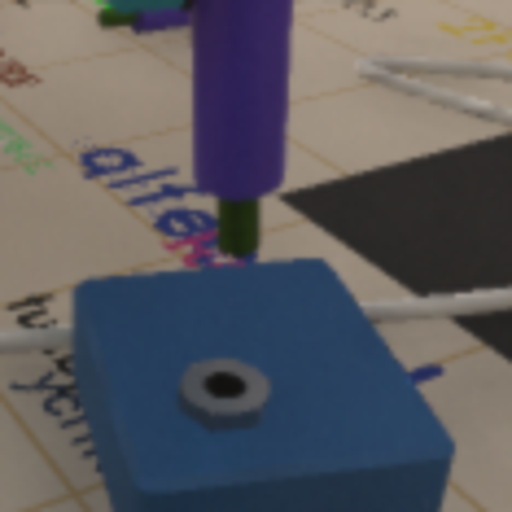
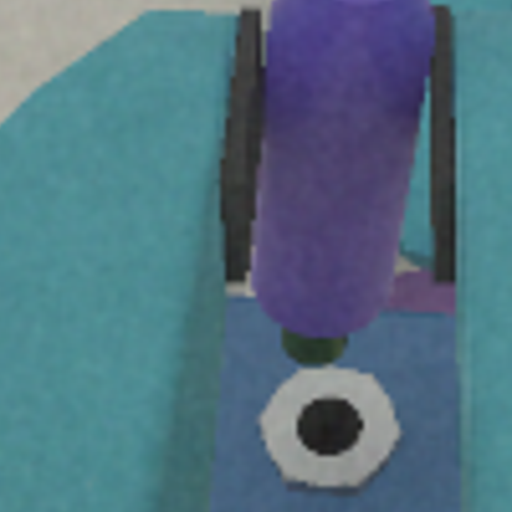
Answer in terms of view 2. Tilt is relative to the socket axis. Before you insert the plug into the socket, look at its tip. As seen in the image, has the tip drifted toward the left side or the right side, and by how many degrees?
The left side, 6 degrees
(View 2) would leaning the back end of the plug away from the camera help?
no
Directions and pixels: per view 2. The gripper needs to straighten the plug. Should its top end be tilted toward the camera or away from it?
toward
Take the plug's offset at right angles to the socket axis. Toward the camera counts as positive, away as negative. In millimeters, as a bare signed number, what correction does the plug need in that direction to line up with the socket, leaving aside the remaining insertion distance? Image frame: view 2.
-0.9
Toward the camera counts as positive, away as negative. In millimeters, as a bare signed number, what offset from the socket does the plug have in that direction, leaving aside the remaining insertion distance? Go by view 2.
0.9
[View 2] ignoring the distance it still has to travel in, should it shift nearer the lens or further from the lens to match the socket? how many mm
further from the lens, 0.9 mm
